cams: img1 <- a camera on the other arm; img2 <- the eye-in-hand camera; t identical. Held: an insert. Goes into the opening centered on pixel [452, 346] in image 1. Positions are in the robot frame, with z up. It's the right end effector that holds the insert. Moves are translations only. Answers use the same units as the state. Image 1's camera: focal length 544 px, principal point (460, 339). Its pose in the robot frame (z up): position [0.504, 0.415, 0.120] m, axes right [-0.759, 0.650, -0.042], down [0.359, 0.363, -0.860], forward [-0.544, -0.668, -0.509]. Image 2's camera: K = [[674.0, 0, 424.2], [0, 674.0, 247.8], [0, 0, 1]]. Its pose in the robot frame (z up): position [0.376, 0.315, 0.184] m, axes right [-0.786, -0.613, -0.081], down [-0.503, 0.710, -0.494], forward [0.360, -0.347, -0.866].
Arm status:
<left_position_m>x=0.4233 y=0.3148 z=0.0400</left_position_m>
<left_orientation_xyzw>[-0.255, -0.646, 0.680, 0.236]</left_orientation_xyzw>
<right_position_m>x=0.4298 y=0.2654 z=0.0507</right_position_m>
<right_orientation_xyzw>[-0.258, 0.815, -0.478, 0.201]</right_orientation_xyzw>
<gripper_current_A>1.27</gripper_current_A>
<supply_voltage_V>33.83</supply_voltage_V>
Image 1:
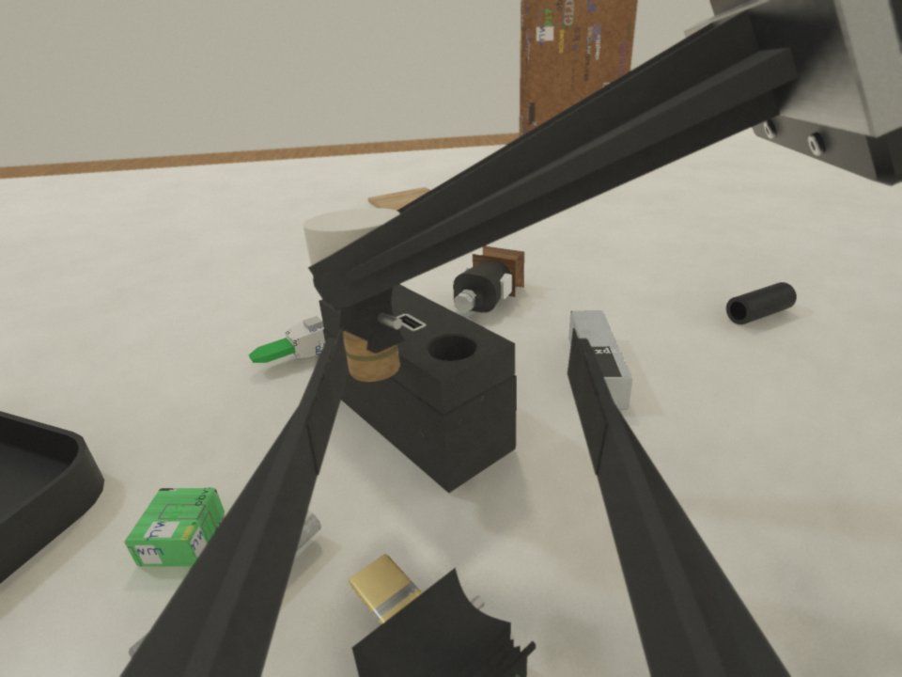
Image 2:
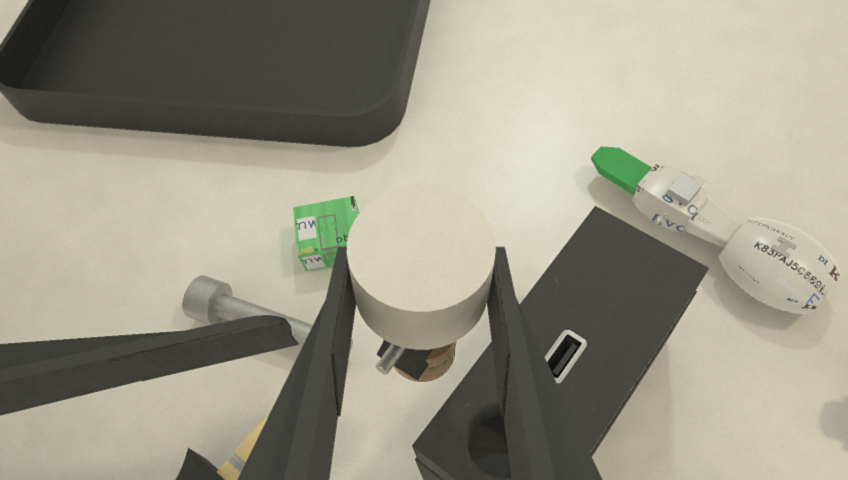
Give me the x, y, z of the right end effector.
x=0.4298 y=0.2654 z=0.0507
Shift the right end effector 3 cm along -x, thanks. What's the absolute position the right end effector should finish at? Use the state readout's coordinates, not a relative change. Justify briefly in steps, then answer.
Now at x=0.4298 y=0.2654 z=0.0507
Move by x=-0.0300 y=0.0000 z=0.0000
x: 0.4298 - 0.0300 = 0.3998
y: 0.2654 + 0.0000 = 0.2654
z: 0.0507 + 0.0000 = 0.0507
So: x=0.3998 y=0.2654 z=0.0507
